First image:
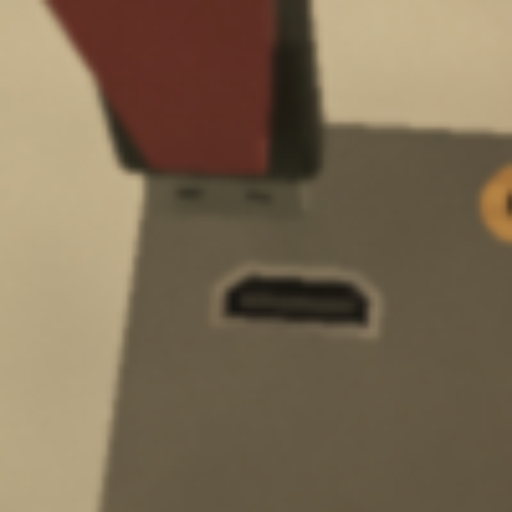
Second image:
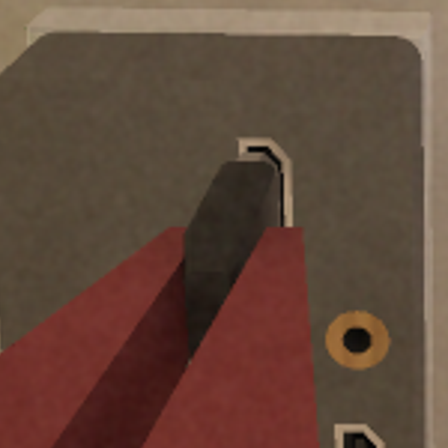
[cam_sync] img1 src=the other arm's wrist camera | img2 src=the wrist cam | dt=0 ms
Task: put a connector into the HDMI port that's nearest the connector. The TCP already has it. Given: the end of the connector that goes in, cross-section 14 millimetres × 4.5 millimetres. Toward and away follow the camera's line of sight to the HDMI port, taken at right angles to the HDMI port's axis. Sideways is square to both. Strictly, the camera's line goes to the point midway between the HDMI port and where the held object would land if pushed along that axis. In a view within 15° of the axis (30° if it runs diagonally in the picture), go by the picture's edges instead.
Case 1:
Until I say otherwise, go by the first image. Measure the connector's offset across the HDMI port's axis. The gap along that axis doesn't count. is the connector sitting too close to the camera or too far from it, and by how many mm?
too far from the camera, 3 mm
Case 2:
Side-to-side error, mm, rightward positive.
-4 mm
